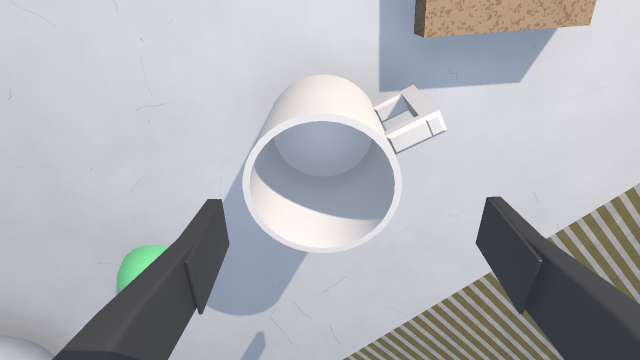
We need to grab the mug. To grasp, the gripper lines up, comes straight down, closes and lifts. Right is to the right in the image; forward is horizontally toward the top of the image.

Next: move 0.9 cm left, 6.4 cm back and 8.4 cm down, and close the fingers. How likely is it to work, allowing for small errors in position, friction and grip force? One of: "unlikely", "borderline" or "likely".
unlikely

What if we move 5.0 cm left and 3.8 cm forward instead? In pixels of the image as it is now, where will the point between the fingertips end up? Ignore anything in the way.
[192, 116]

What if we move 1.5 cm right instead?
[394, 221]

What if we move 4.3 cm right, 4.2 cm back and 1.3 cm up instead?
[464, 335]

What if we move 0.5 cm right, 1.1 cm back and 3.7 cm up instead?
[378, 333]

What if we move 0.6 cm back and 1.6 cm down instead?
[348, 211]

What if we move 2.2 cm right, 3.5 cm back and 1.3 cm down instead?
[398, 272]

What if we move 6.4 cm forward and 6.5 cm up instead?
[429, 57]

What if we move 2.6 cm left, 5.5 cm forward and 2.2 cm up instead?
[252, 72]
